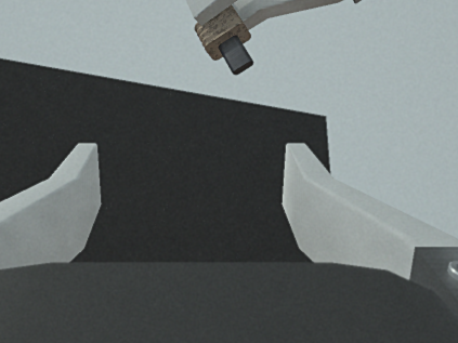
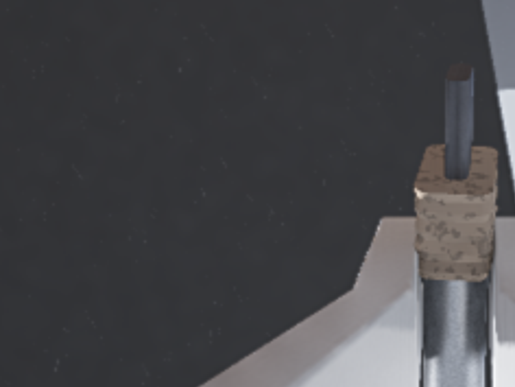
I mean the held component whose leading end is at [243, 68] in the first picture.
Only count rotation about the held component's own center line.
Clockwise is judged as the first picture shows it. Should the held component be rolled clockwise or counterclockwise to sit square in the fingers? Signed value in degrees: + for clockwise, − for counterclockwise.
-5.3
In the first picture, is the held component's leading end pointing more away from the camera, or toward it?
toward
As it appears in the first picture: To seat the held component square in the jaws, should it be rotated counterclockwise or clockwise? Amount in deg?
counterclockwise, 5.3°
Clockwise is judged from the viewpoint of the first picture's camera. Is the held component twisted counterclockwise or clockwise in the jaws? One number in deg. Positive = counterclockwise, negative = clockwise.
-5.3
